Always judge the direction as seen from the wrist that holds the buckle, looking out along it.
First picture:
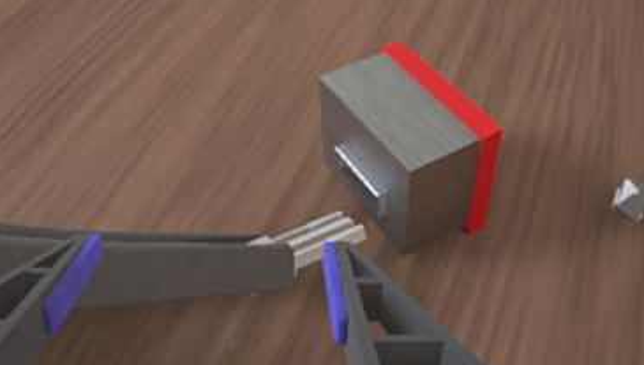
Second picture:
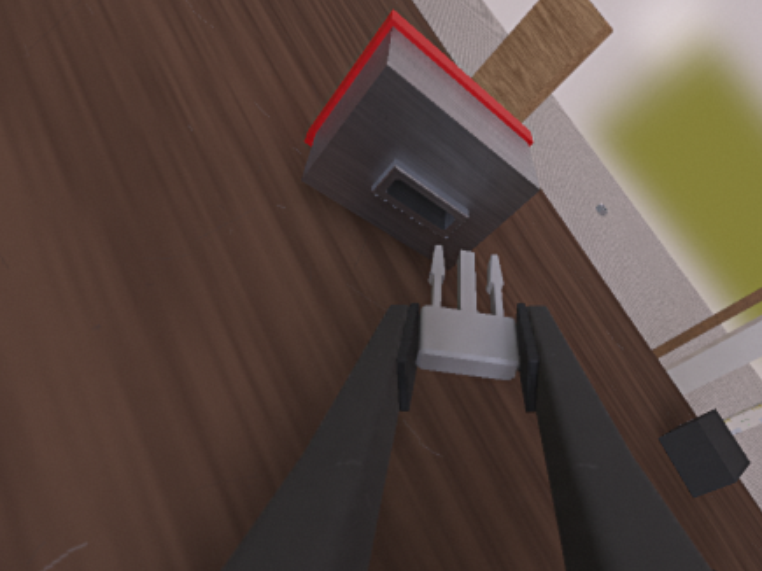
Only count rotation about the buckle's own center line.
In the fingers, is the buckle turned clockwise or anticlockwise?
clockwise
